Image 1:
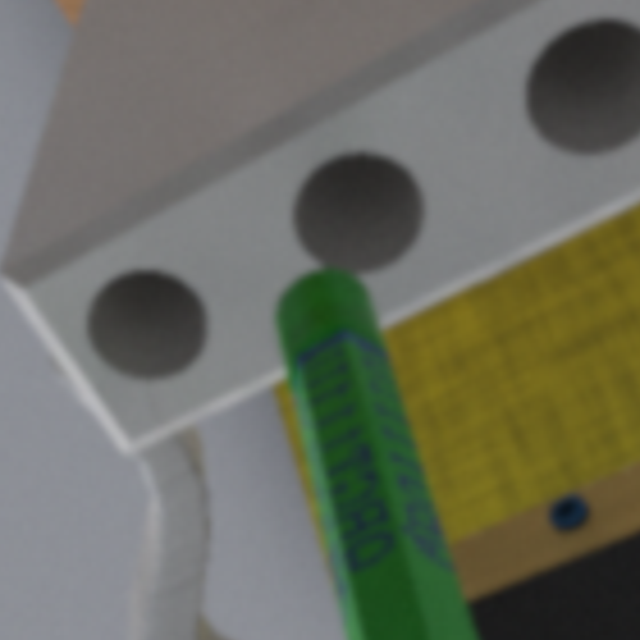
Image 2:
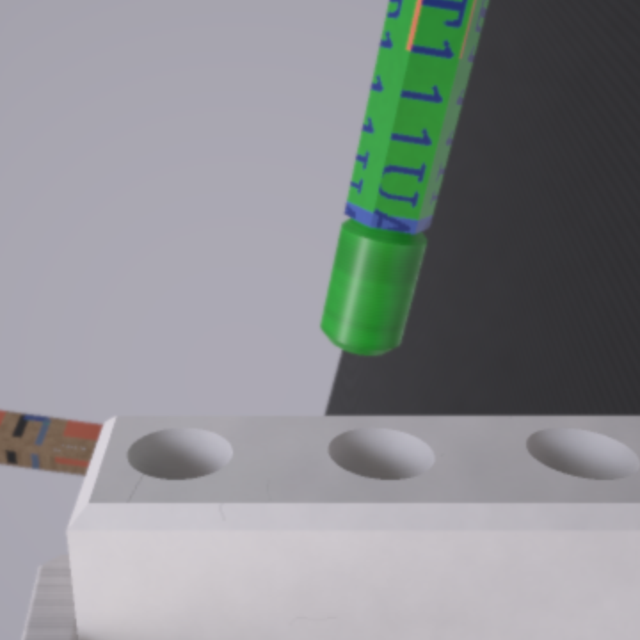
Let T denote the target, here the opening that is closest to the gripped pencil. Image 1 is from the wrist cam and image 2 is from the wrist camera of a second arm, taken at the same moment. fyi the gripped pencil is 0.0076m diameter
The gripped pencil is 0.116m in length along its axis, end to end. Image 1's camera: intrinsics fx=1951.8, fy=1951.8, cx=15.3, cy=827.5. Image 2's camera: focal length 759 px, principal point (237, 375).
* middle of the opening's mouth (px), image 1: (358, 214)
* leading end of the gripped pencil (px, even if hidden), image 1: (322, 308)
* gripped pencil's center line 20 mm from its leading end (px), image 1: (355, 434)
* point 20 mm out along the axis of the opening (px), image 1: (353, 337)
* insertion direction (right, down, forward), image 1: [0.14, -0.68, 0.72]
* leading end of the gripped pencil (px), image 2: (357, 342)
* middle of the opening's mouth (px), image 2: (380, 452)
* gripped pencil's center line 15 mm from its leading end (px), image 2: (395, 182)
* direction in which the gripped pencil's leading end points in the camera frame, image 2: [-0.15, 0.89, 0.42]
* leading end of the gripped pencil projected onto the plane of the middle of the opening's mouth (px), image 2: (350, 454)
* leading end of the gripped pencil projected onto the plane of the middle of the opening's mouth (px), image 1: (326, 237)
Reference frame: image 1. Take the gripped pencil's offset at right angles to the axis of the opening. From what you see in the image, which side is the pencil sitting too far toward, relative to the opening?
The left
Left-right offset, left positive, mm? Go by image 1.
2.4 mm
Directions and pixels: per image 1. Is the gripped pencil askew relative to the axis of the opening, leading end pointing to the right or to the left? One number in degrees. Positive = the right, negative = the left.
-8
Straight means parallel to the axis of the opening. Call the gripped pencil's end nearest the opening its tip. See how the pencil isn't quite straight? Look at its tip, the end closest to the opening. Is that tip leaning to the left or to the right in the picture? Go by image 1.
Left
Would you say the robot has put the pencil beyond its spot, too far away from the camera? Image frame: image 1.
Yes
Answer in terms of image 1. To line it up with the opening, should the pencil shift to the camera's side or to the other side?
the camera's side
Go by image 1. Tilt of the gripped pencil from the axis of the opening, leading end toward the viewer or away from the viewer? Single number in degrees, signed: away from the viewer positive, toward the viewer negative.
3
